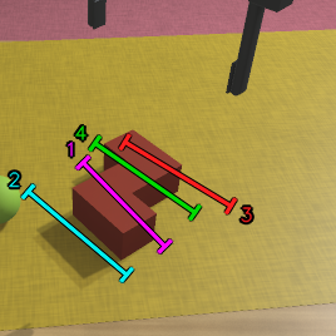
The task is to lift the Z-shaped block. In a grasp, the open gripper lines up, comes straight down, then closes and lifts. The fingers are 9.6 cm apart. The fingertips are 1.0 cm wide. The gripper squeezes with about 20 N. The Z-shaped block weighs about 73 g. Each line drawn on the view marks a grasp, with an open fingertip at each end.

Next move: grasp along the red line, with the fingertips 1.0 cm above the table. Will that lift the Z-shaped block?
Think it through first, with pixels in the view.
Open fingertips: [125, 141] and [230, 206]
Way in: clear.
The fingers overlap it by 1.5 cm from their tips.
They meet a corner or a slope.
That's too steep for friction to hold.
Answer: No.
